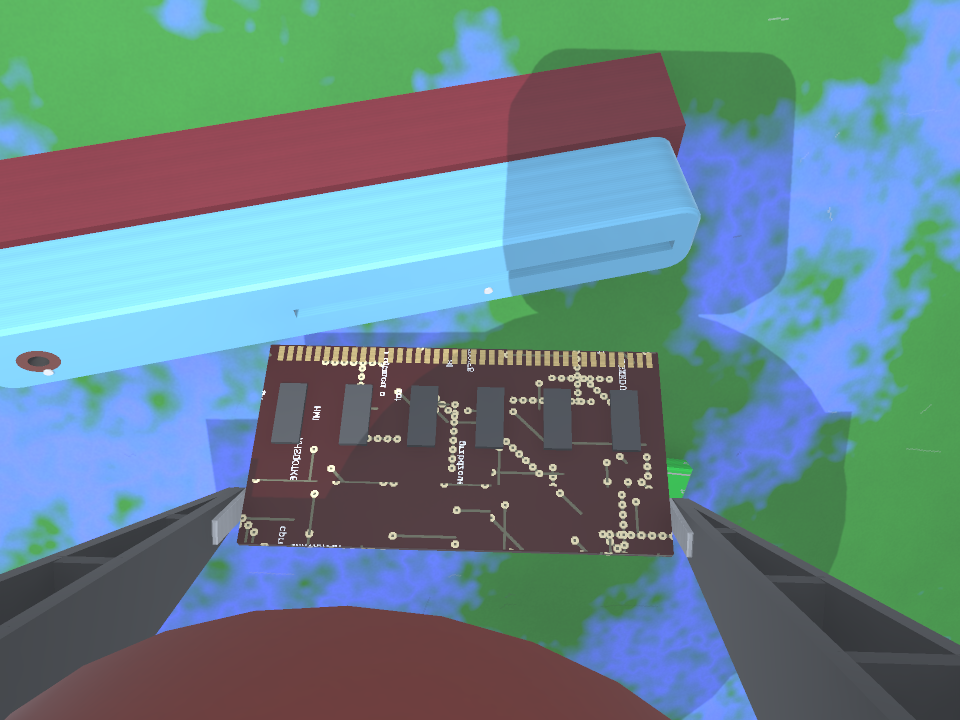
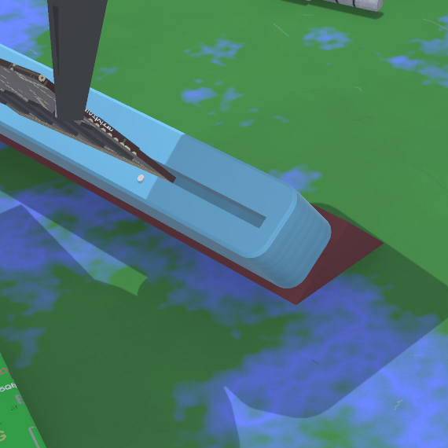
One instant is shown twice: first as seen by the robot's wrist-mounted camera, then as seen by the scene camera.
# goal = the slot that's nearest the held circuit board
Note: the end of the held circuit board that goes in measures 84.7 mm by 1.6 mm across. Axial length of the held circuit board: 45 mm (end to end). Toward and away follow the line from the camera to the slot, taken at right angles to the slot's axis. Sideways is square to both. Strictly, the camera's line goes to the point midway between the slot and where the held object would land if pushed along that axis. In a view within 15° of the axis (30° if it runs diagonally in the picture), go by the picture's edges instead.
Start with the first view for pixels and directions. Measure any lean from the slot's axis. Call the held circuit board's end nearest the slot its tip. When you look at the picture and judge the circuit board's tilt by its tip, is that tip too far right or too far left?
The tip is too far right.
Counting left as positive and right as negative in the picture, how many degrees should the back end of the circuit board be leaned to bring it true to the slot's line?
-14°
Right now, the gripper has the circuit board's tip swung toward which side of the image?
Right
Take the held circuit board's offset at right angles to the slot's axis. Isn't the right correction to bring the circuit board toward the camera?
Yes
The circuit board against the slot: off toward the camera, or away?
away
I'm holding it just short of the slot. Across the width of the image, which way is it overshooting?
To the left.
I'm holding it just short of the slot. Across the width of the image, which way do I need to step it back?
To the right.
